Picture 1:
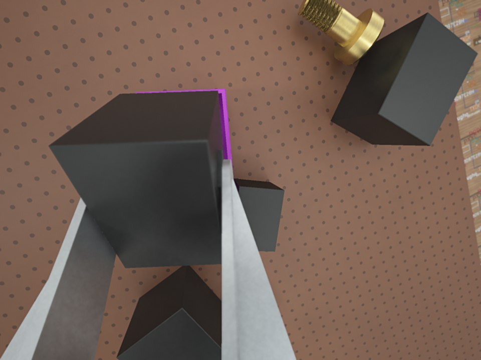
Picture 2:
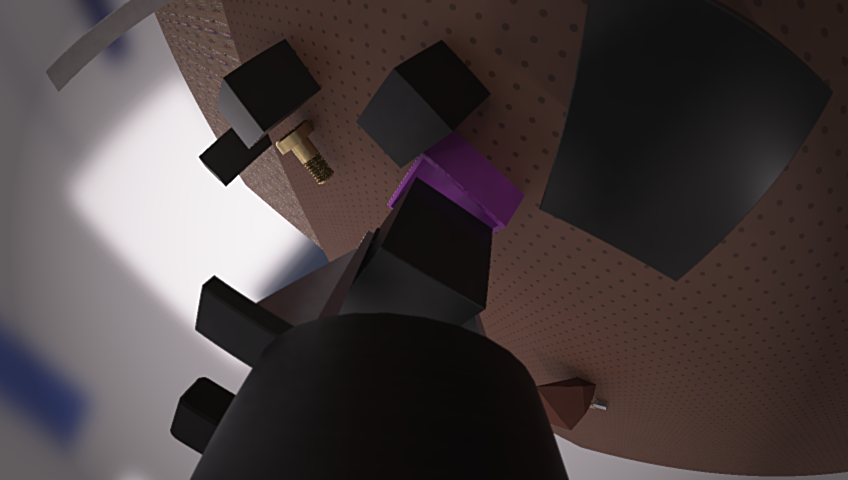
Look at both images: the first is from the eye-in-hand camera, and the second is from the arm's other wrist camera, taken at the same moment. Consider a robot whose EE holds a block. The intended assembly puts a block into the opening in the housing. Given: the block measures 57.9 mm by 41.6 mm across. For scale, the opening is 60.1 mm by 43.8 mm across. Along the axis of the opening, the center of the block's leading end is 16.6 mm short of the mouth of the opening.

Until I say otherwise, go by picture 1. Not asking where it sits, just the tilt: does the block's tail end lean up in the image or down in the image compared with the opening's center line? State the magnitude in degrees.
27.6 degrees down
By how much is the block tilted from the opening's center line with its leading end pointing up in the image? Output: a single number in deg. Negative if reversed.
27.6
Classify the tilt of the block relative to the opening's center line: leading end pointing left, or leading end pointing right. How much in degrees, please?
7.9 degrees right
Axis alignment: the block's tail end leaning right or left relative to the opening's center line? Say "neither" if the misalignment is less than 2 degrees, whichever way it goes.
left
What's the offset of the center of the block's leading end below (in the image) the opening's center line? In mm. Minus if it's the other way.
0.3
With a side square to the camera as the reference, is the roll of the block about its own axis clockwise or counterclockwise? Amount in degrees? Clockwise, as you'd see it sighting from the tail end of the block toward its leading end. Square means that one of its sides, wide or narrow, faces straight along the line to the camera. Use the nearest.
27.5 degrees counterclockwise
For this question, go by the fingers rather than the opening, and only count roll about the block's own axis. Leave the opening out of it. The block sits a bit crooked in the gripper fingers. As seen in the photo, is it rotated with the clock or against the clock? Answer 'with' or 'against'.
with
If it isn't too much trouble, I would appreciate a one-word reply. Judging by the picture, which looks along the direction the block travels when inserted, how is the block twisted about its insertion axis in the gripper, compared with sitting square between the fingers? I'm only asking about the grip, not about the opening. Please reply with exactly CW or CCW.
CW
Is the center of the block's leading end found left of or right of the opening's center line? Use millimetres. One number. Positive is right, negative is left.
-2.6
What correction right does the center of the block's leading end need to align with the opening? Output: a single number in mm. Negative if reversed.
2.6
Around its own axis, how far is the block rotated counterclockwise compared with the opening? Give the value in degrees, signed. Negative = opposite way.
-0.1
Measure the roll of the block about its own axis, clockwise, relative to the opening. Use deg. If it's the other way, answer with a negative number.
0.1
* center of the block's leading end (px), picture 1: (182, 150)
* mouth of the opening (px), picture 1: (189, 149)
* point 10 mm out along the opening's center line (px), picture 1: (188, 149)
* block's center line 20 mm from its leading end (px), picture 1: (173, 174)
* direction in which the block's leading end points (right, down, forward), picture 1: [-0.03, -0.60, 0.80]
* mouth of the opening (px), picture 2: (436, 214)
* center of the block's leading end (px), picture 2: (421, 240)
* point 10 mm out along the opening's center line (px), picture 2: (425, 227)
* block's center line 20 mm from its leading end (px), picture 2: (411, 269)
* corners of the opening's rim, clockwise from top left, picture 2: (423, 157), (498, 225), (445, 253), (390, 206)
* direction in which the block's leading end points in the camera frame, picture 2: [0.22, -0.63, 0.74]
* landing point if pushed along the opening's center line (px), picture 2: (440, 217)
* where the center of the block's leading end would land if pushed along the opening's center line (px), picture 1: (184, 149)
